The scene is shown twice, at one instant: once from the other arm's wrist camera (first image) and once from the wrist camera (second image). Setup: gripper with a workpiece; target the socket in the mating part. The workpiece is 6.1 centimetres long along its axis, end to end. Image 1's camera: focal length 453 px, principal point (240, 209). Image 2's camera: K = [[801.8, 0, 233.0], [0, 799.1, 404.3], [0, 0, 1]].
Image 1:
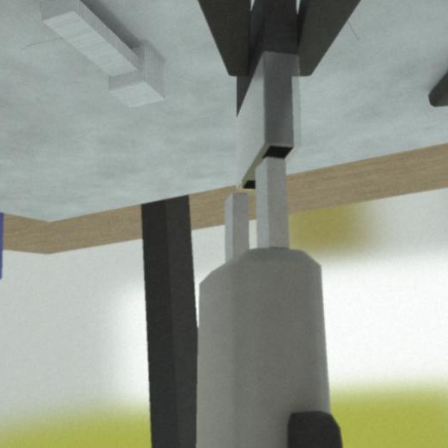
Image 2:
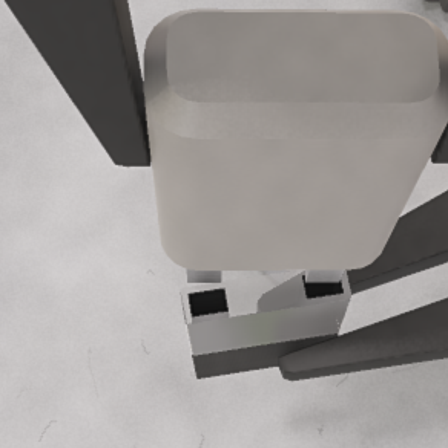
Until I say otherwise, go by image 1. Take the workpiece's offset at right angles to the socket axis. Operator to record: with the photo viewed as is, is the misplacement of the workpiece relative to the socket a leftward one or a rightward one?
Leftward
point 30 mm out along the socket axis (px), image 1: (266, 306)

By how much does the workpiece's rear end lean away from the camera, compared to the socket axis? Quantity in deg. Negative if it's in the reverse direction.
-2.8

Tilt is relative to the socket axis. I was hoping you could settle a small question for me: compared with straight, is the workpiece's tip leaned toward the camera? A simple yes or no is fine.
No

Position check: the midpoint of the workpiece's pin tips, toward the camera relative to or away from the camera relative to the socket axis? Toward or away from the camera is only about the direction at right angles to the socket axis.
toward
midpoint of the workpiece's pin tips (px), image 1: (251, 180)

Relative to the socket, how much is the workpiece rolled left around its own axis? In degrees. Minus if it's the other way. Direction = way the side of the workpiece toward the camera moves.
-7.8
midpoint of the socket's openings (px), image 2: (265, 293)
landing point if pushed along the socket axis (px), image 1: (251, 169)
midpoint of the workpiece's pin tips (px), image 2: (262, 273)
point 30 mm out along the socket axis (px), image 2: (271, 220)
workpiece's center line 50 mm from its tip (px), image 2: (292, 114)

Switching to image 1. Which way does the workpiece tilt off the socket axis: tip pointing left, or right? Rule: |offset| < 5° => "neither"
neither
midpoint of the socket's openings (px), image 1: (264, 170)
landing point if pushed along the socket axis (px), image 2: (262, 278)
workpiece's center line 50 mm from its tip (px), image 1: (256, 427)

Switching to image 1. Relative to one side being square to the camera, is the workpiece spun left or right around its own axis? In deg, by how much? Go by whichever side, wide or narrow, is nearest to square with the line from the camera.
right, 20.0°
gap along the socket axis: 2.5 mm

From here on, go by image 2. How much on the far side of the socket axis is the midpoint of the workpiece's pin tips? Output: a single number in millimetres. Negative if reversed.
2.9

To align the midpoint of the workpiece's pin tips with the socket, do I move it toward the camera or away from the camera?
toward
